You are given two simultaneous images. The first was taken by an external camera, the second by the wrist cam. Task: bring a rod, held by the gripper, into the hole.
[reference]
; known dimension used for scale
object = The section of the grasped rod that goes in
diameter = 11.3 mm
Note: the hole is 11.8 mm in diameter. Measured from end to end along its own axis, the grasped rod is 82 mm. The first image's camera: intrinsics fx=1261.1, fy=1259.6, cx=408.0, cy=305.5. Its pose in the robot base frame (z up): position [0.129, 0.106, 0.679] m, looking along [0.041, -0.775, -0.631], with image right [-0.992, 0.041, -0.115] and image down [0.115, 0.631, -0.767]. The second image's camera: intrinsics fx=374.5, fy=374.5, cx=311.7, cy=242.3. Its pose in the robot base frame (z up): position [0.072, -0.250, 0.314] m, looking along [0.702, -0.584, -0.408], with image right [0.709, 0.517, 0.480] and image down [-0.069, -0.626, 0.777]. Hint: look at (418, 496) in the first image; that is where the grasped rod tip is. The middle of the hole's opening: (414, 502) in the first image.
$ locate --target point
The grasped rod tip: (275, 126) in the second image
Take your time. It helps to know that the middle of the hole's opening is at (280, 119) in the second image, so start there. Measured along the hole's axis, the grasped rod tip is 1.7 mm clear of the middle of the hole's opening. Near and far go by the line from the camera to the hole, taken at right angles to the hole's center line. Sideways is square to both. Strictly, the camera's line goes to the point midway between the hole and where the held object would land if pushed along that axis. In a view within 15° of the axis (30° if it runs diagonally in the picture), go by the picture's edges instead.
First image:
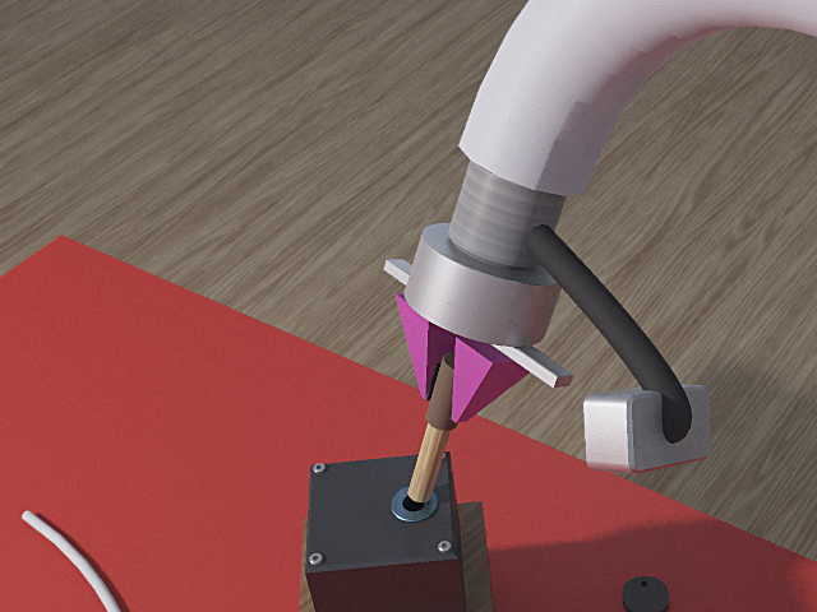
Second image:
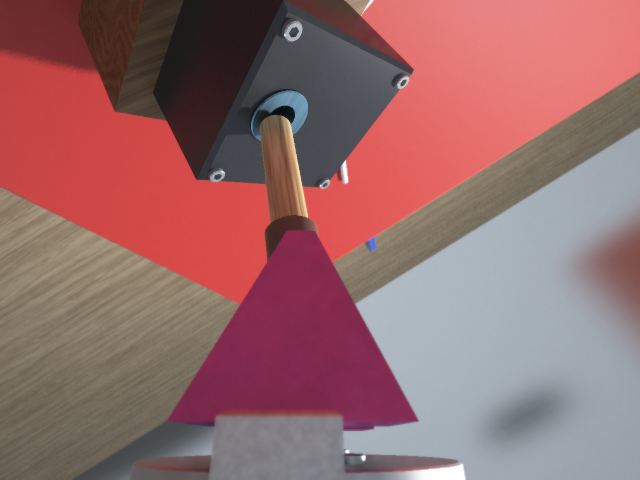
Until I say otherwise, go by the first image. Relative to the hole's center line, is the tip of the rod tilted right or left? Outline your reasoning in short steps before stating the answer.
Tip at (418, 496)
50 mm back along its center line: (442, 416)
If it were straight, that would be at (406, 423)
The difference has a component of 37.1 px right
At about 2.16 px/mm, that's 37.1 / 2.16 = 17.2 mm
Its rear end leans asin(17.2 / 50) = 20° that way, so its tip points left
Answer: left
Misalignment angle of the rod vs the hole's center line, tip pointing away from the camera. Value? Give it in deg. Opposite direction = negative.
-5
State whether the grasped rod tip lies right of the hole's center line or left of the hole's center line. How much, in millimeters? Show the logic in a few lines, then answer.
Tip at (418, 496), hole at (414, 502)
Gap along the axis ≈ 1.7 mm
Pushed straight in, it lands at (419, 498)
Its miss has a component of 5.3 px right
Scale that way ≈ 2.06 px/mm
Offset = 5.3 / 2.06 = 2.6 mm
Answer: right, 2.6 mm
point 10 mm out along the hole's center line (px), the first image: (411, 488)
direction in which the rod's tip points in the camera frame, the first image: [-0.22, 0.83, 0.52]
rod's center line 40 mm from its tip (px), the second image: (288, 212)
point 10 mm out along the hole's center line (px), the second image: (293, 137)
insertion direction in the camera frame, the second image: [-0.48, -0.78, 0.41]
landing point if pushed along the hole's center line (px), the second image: (273, 122)
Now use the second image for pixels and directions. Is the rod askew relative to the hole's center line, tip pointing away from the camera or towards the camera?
away
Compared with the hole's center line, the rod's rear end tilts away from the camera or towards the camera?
towards
